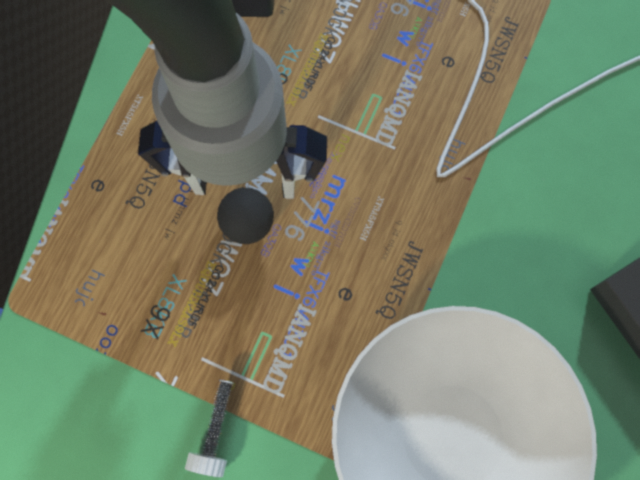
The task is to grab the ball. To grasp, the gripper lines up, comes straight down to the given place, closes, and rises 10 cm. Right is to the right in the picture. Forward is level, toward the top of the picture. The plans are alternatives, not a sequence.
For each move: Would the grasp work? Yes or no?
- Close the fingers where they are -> No
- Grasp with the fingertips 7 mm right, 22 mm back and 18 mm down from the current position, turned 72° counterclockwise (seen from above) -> Yes
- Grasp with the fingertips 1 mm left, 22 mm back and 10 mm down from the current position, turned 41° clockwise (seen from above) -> Yes
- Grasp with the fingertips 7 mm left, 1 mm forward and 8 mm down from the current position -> No
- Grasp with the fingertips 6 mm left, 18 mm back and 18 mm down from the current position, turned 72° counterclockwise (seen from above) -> Yes
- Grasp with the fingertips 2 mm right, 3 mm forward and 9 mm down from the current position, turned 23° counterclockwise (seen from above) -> No
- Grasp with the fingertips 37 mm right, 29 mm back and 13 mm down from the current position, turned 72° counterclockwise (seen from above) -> No
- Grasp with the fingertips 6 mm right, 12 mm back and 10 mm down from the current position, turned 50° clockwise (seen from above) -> Yes
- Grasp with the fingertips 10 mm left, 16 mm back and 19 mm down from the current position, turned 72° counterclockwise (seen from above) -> Yes
